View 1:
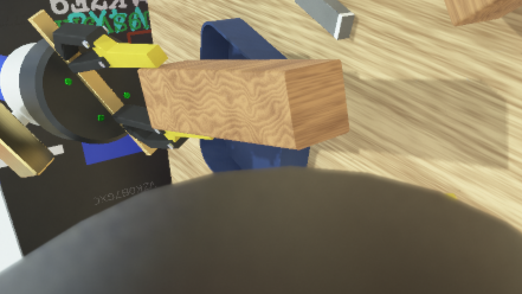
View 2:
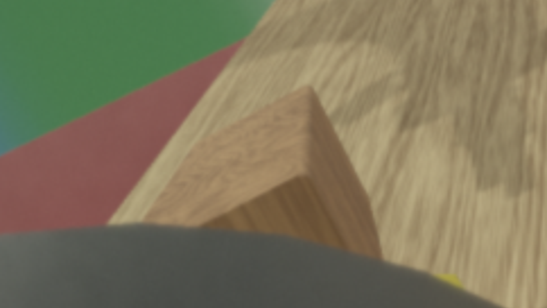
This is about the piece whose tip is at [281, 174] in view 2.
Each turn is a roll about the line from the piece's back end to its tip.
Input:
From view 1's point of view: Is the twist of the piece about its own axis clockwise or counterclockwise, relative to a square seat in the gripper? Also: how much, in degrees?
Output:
27° clockwise

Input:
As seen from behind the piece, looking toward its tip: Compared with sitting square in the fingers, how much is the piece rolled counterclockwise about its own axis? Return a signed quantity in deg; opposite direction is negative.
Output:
27

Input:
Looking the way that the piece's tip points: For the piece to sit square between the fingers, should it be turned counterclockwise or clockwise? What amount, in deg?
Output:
27° clockwise

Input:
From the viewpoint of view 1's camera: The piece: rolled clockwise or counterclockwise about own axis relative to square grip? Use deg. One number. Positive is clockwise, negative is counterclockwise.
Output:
27
